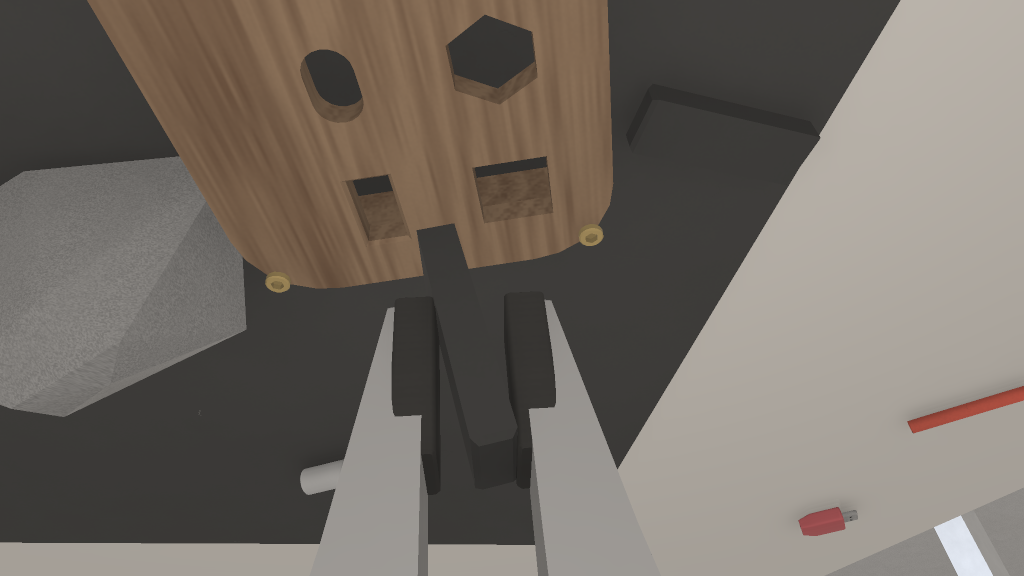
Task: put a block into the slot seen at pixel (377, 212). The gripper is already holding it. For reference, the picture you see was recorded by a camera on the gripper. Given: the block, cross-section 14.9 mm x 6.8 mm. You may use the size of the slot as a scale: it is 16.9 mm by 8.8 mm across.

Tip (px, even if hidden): (438, 252)
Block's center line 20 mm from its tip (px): (460, 334)
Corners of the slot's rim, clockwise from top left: (345, 184), (387, 177), (407, 237), (368, 243)
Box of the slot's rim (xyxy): [345, 177, 407, 243]
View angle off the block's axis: 45°
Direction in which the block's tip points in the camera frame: [-0.26, -0.72, 0.64]
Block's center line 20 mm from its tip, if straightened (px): (439, 336)
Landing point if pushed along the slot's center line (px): (437, 182)
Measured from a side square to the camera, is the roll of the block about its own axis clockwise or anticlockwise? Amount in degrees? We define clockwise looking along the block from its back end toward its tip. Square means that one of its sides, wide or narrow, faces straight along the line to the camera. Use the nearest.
6° clockwise
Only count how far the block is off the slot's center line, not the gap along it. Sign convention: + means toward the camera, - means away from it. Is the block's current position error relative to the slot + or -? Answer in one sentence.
The error is +.
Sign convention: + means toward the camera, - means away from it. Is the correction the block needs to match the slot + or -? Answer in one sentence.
The correction is -.
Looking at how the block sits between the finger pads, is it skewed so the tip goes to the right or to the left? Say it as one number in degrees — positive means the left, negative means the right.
11
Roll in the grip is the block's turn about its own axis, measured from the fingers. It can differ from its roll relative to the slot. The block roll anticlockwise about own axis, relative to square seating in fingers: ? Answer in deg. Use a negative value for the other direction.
1
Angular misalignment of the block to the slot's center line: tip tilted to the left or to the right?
Left
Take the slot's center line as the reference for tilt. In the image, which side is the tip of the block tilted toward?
Left
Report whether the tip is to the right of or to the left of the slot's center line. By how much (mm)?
12.1 mm right
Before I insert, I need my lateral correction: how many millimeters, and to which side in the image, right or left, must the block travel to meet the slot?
12.1 mm, left
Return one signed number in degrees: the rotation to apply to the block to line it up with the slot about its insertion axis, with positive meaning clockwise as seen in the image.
-7
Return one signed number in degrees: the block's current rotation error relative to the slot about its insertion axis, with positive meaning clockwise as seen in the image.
7
